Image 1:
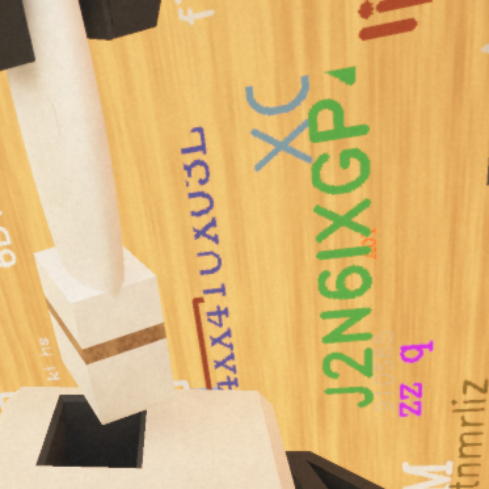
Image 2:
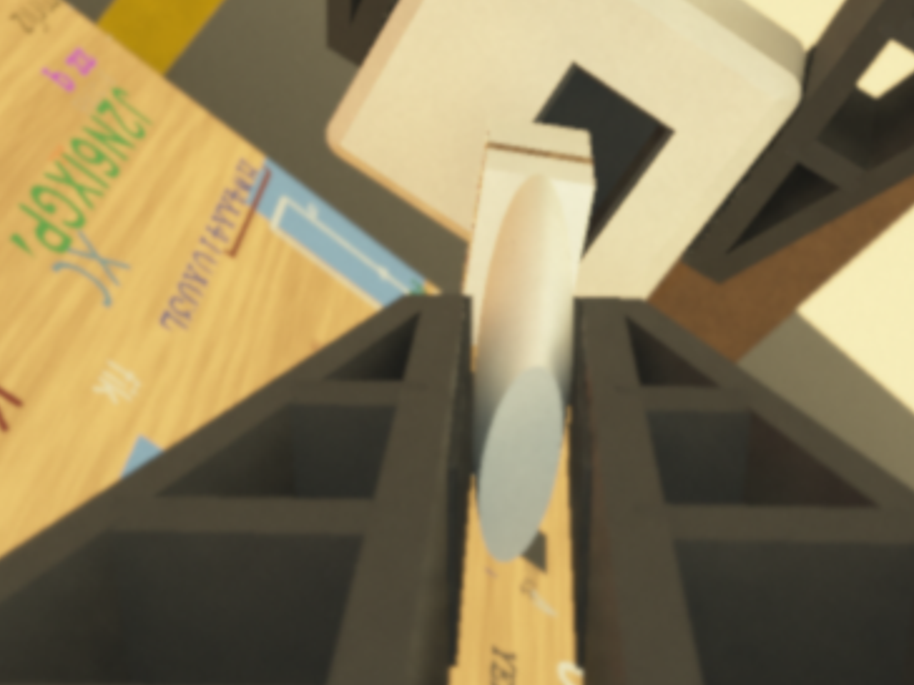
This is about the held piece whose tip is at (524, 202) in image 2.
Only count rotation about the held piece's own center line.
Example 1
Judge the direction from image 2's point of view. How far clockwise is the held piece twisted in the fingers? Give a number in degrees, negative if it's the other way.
8.3
